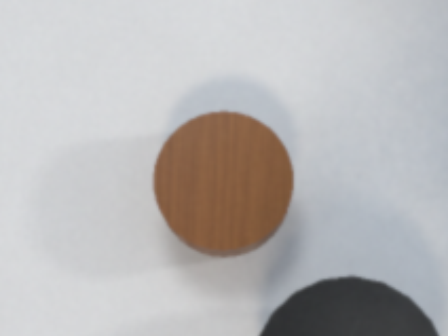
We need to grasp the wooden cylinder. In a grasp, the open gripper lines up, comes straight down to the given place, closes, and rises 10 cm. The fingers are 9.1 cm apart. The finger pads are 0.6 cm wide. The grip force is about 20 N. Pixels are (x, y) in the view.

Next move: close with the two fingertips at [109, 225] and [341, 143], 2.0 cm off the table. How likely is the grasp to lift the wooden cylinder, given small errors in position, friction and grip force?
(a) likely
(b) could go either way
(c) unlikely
a
